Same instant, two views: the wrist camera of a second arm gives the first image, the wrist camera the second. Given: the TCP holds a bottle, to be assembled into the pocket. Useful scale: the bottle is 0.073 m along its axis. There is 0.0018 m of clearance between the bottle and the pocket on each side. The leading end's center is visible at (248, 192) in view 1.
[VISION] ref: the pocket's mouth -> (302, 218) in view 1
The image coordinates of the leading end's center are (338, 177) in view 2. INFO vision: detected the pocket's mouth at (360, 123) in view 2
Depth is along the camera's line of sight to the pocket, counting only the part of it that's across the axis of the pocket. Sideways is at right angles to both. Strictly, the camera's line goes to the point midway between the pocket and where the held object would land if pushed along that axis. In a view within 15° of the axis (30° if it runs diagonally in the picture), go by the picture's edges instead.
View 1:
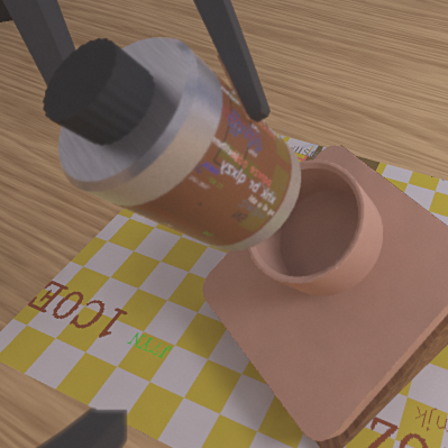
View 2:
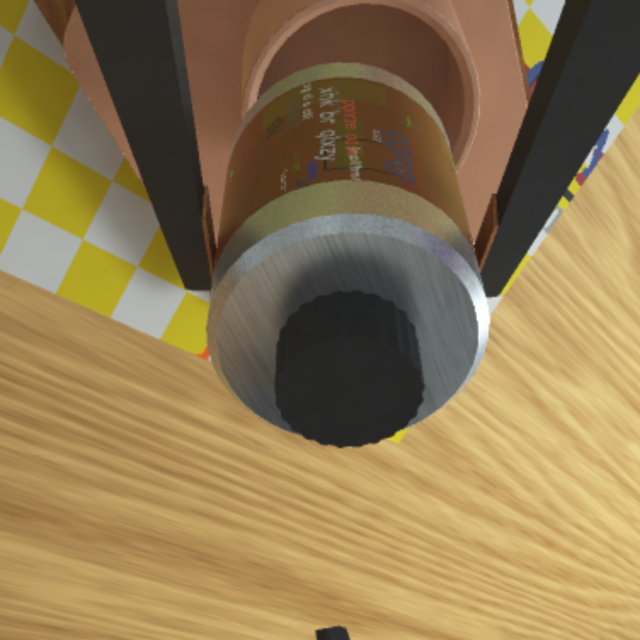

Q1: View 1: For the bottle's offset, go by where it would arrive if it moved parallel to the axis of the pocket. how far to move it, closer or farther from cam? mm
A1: closer, 7.1 mm
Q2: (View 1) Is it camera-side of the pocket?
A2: No.
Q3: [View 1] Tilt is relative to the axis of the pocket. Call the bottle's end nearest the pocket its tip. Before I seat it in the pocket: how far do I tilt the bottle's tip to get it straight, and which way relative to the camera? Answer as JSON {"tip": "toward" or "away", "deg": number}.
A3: {"tip": "away", "deg": 3}
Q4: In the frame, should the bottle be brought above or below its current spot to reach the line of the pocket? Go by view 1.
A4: Above
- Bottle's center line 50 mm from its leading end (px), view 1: (150, 126)
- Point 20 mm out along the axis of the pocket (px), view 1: (281, 202)
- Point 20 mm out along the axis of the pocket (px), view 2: (366, 164)
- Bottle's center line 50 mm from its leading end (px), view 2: (345, 312)
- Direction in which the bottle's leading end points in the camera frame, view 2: [0.00, -0.77, 0.63]
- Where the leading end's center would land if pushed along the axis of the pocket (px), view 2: (331, 108)
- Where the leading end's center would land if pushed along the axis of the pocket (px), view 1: (285, 219)
